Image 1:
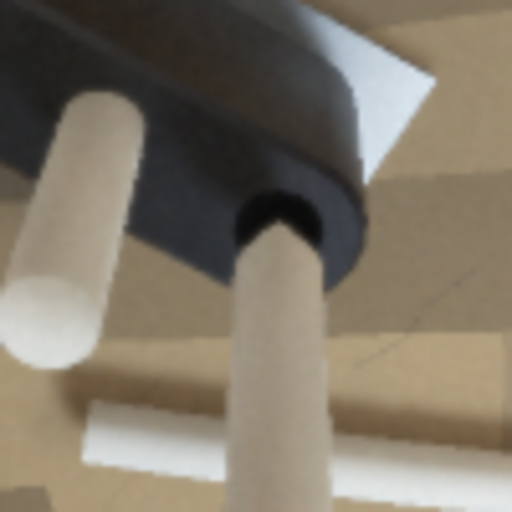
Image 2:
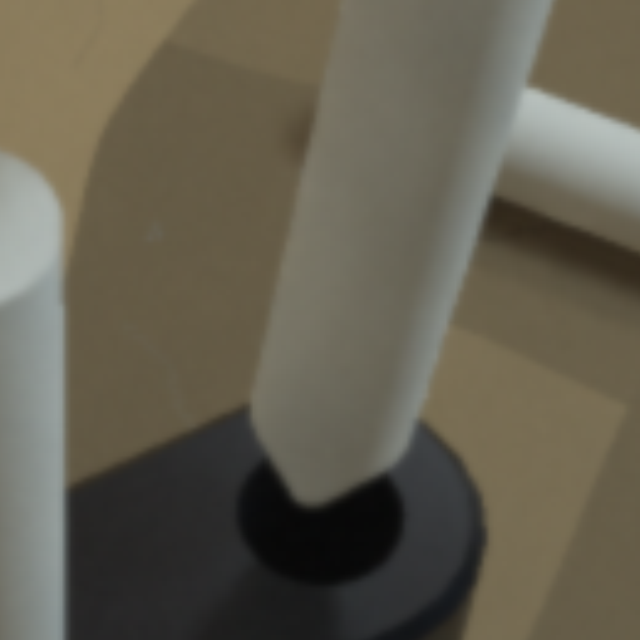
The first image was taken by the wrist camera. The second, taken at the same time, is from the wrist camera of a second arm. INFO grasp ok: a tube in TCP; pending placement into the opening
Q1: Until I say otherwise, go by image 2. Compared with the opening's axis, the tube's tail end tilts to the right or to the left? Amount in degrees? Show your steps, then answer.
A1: Tip at (310, 488)
30 mm back along its center line: (382, 231)
If it were straight, that would be at (347, 219)
The difference has a component of 36.4 px to the right
At about 16.65 px/mm, that's 36.4 / 16.65 = 2.2 mm
Its tail end leans asin(2.2 / 30) = 4° that way, so its tip points to the left
Final answer: Right, 4°
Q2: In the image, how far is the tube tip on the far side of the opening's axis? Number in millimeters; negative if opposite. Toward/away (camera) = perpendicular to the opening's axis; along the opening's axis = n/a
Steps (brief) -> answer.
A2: Image 2: tip at (310, 488), opening at (320, 513)
Image 1: tip at (278, 232), opening at (278, 231)
Let g be the gap along the axis, d the offset away from image 2's camera, and s the offset to the right in image 2
s ≈ -0.9 mm
In image 2 it looks 1.6 mm out along the axis: 0.54 g + 0.84 d = 1.6
In image 1 it looks 0.2 mm out along the axis: 0.45 g - 0.33 d + 0.83 s = 0.2
Solving: g = 2.4 mm, d = 0.4 mm
Final answer: +0.4
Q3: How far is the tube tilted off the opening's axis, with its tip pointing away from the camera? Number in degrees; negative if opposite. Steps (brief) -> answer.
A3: If it were straight, the tube would be seen about 33° from end-on
It's seen about 32° from end-on
Its tail end leans 33 - 32 = 1° nearer to the camera, so its tip points further from the camera
Final answer: +1
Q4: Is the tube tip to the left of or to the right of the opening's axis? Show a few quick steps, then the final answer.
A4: Tip at (310, 488), opening at (320, 513)
Gap along the axis ≈ 2.4 mm
Pushed straight in, it lands at (308, 507)
Its miss has a component of 13.2 px to the left
Scale that way ≈ 14.3 px/mm
Offset = 13.2 / 14.3 = 0.9 mm
Final answer: Left
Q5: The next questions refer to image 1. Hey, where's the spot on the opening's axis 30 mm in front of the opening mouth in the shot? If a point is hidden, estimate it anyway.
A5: (275, 348)
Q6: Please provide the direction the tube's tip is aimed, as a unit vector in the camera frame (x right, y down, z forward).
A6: [0.00, -0.38, 0.93]
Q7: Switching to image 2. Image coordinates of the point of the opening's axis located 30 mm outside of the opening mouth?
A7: (358, 251)
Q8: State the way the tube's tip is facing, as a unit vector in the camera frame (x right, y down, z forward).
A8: [-0.12, 0.59, 0.80]
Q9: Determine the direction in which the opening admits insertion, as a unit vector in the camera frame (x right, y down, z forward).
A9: [-0.05, 0.61, 0.79]
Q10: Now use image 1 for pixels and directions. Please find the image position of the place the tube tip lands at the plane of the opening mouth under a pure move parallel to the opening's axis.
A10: (278, 224)
